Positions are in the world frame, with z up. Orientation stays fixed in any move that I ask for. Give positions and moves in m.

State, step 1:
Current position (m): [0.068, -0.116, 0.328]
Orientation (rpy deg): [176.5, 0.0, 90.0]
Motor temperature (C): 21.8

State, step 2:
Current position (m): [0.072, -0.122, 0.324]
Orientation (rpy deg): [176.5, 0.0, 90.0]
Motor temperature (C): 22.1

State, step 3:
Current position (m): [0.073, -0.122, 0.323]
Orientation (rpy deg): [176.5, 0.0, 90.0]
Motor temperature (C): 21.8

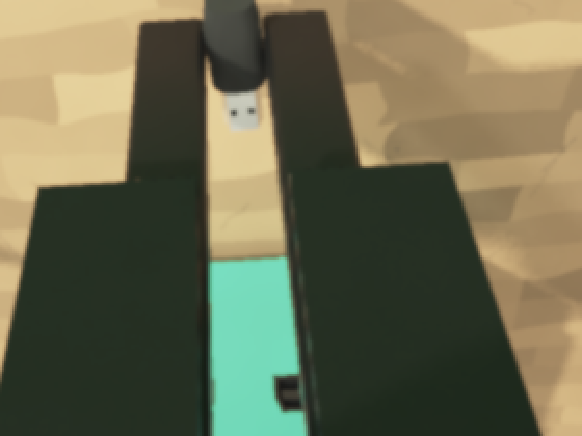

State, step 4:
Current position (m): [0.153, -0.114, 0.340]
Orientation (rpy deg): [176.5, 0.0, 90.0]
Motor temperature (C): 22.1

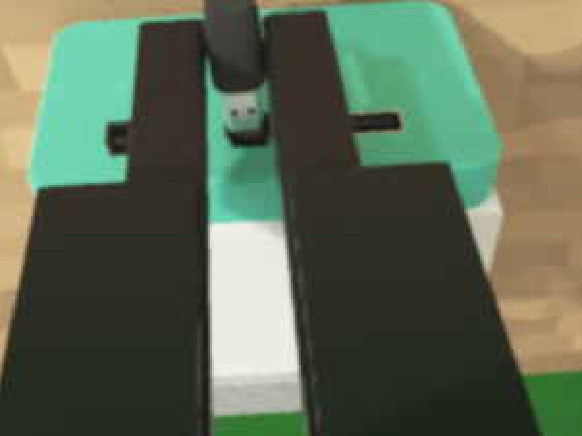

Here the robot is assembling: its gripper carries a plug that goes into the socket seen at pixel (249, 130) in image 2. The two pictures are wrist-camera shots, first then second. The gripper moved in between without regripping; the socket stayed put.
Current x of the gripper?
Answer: 0.153
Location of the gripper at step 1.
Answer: [0.068, -0.116, 0.328]
